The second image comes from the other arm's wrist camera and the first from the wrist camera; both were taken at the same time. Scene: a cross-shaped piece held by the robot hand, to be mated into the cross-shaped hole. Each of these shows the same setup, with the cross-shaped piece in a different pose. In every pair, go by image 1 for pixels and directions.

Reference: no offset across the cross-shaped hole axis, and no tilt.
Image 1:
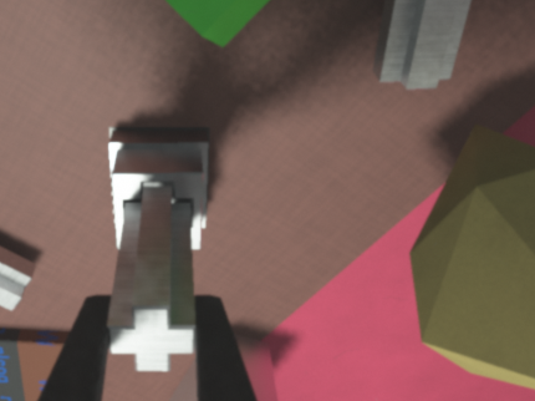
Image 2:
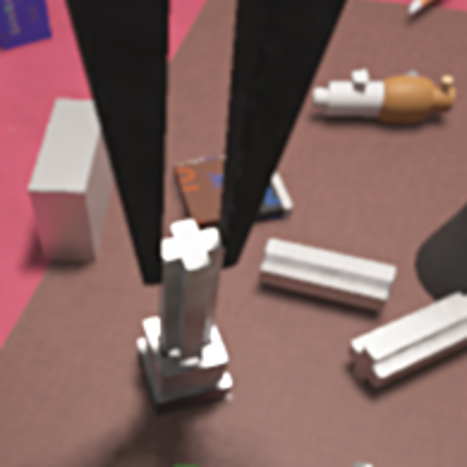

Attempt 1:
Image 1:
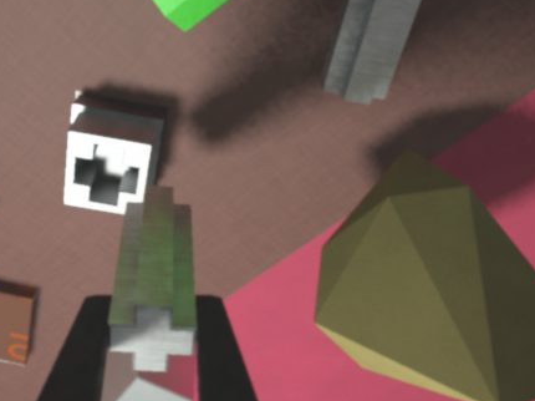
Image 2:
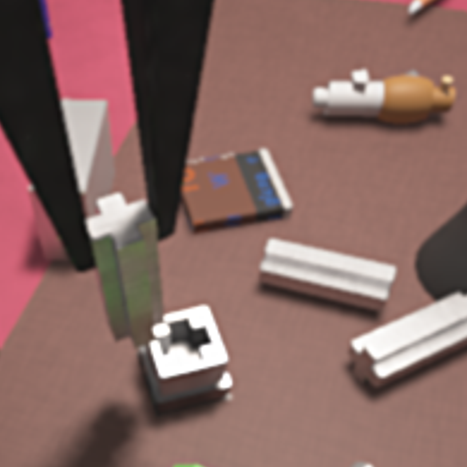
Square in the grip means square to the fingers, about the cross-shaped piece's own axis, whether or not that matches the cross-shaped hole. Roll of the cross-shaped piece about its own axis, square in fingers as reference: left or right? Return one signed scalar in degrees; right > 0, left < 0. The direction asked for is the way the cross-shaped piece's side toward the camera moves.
4

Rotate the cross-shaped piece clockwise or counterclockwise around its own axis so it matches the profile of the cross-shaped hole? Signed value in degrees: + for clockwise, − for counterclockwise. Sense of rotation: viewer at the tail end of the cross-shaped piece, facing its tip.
6
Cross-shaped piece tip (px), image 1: [158, 213]
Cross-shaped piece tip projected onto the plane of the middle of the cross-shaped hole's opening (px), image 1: [162, 187]

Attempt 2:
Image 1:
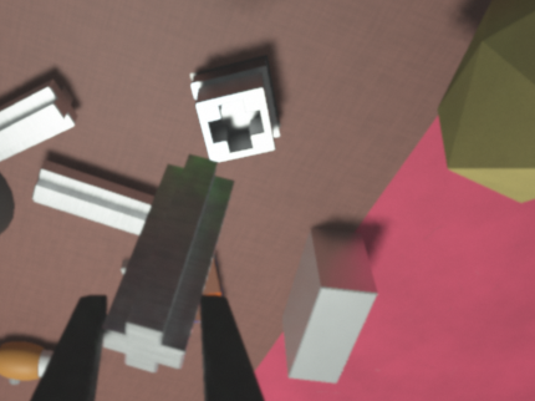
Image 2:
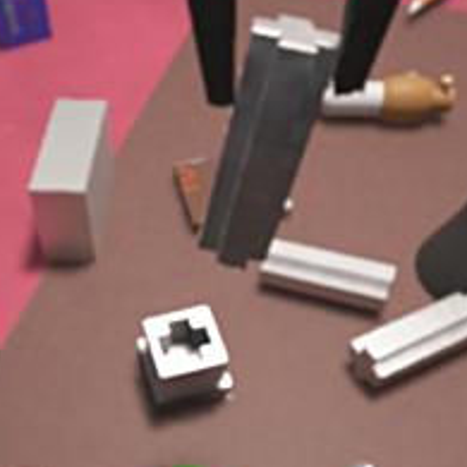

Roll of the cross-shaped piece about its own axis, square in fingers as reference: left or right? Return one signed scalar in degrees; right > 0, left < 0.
5

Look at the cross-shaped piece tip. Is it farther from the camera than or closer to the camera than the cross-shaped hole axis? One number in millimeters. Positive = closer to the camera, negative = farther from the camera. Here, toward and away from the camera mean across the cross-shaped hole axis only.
13

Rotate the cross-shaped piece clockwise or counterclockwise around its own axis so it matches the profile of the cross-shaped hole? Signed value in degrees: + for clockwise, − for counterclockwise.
-24

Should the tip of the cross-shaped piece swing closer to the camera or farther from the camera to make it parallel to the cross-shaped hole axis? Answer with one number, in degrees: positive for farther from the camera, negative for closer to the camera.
16
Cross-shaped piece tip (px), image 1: [199, 180]
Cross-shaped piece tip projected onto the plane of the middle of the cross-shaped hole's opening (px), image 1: [210, 91]

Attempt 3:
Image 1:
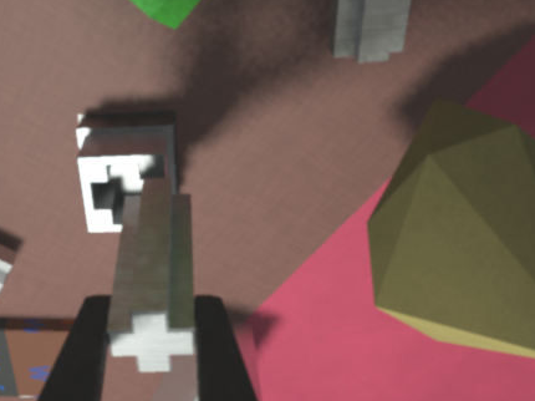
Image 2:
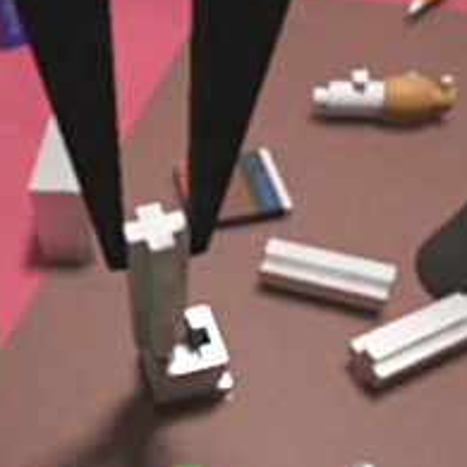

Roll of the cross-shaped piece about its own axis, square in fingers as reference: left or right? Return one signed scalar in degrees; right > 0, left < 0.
-3

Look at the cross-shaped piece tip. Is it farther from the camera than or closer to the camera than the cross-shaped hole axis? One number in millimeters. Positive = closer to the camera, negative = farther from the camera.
2

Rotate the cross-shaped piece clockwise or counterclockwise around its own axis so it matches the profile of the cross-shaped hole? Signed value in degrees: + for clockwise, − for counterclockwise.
1

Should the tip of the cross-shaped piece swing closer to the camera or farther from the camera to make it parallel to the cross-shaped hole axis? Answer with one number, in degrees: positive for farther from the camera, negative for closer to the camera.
4
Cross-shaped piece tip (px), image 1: [159, 205]
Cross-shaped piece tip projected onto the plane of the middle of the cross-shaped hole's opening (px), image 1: [159, 192]
